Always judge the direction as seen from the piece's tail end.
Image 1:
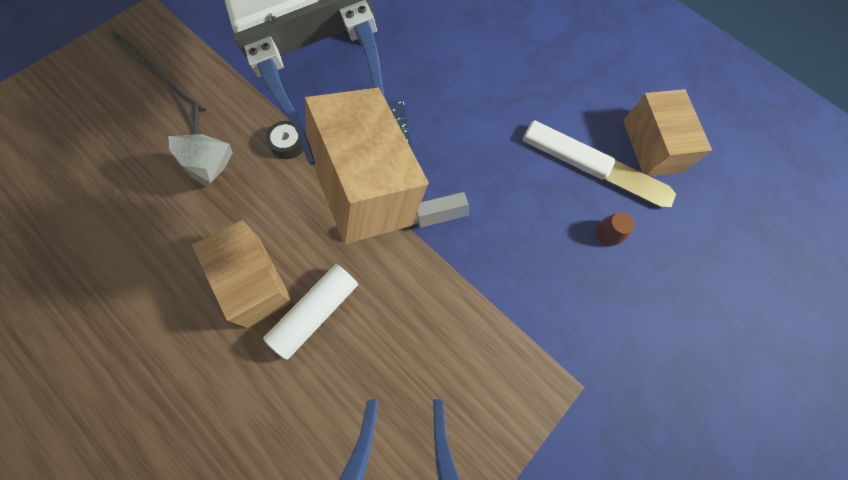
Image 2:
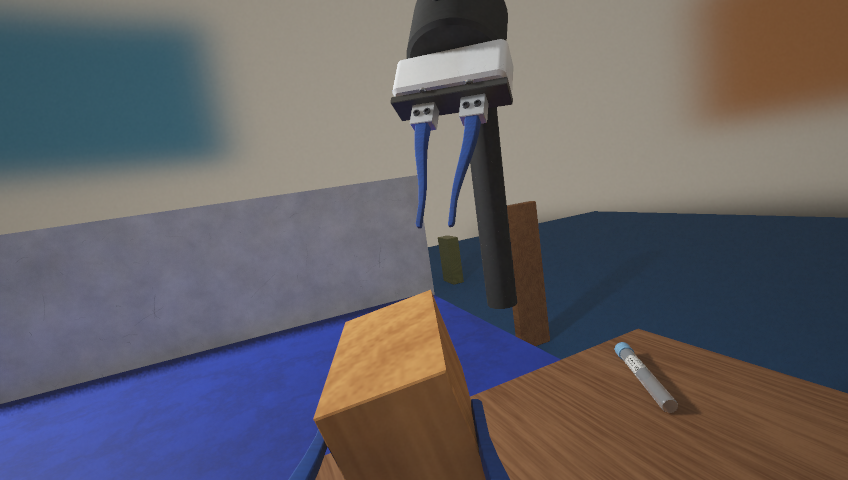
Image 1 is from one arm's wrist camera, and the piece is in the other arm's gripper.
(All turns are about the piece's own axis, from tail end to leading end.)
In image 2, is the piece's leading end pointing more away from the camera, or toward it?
away

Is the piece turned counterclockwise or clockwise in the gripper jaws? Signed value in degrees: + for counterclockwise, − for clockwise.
+21.1

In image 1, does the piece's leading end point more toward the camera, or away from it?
toward
